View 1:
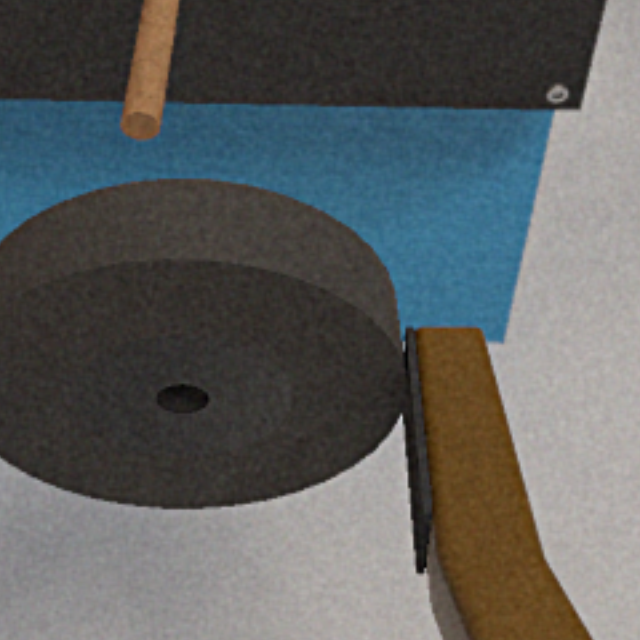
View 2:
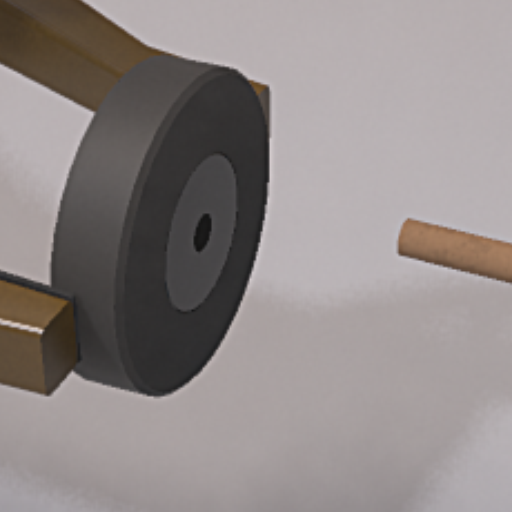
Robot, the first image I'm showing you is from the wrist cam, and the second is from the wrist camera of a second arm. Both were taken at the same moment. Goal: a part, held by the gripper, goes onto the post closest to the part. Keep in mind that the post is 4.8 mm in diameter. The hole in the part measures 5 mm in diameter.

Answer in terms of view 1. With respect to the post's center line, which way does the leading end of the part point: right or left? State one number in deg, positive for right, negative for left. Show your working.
Leading end at (187, 312)
10 mm back along its center line: (182, 408)
If it were straight, that would be at (177, 407)
The difference has a component of 4.5 px right
At about 10.66 px/mm, that's 4.5 / 10.66 = 0.4 mm
Its back end leans asin(0.4 / 10) = 2° that way, so its leading end points left
=> -2
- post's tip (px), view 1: (140, 126)
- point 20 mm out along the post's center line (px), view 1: (115, 269)
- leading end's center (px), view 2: (202, 232)
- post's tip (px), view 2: (404, 236)
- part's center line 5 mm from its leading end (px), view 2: (167, 224)
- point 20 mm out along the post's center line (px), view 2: (261, 201)
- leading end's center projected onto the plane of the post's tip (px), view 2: (379, 278)
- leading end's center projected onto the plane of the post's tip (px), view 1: (205, 131)
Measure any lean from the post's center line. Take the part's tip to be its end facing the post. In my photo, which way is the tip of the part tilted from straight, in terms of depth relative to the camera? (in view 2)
Away from the camera
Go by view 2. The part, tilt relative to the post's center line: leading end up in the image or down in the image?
up
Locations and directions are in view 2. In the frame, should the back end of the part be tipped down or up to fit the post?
up
